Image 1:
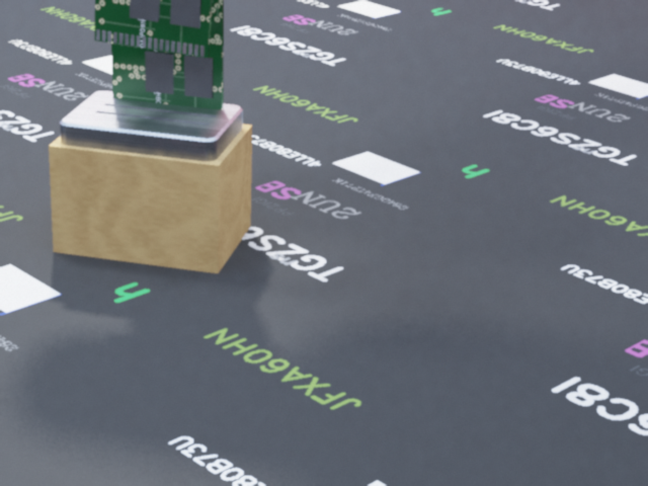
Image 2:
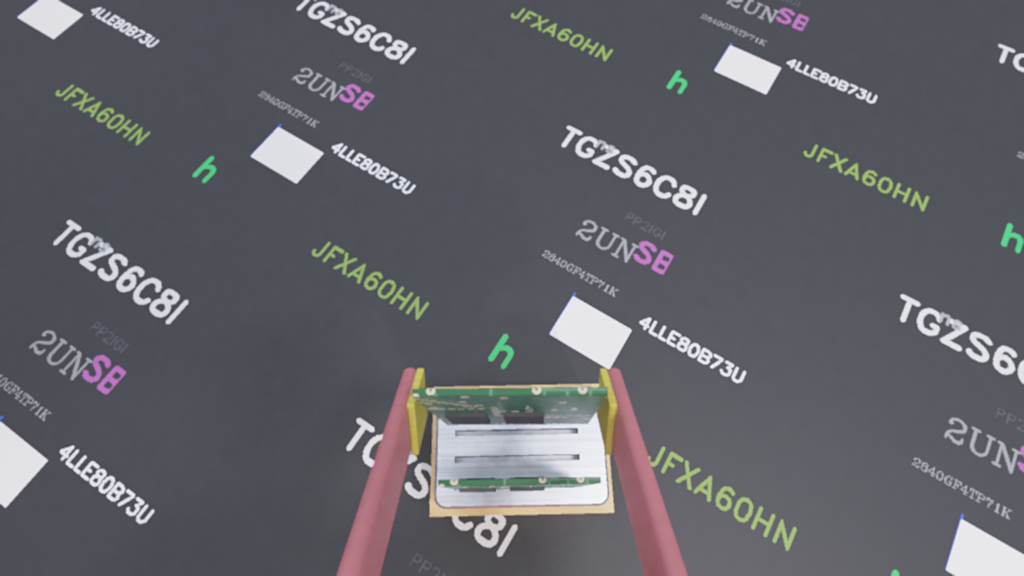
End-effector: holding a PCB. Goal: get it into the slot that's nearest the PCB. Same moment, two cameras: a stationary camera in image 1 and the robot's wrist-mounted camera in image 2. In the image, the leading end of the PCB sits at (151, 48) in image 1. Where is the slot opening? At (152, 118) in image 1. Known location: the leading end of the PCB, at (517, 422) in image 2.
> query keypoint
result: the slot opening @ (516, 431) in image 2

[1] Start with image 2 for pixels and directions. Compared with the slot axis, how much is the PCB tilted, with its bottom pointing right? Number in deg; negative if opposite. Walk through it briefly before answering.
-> Bottom at (517, 422)
30 mm back along its center line: (512, 404)
If it were straight, that would be at (518, 404)
The difference has a component of 6.1 px left
At about 4.38 px/mm, that's 6.1 / 4.38 = 1.4 mm
Its back end leans asin(1.4 / 30) = 3° that way, so its bottom points right
So: 3
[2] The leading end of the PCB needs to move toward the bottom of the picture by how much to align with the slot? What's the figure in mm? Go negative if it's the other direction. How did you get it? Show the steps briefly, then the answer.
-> Bottom at (517, 422), slot at (516, 431)
Gap along the axis ≈ 23.9 mm
Pushed straight in, it lands at (516, 431)
Its miss has a component of 0.1 px toward the bottom of the picture
Scale that way ≈ 3.2 px/mm
Offset = 0.1 / 3.2 = 0.0 mm
So: 0.0
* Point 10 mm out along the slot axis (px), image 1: (151, 89)
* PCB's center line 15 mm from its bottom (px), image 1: (153, 4)
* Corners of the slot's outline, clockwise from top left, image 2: (454, 429), (578, 427), (578, 433), (454, 436)
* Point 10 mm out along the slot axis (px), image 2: (516, 428)
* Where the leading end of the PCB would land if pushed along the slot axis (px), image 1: (152, 117)
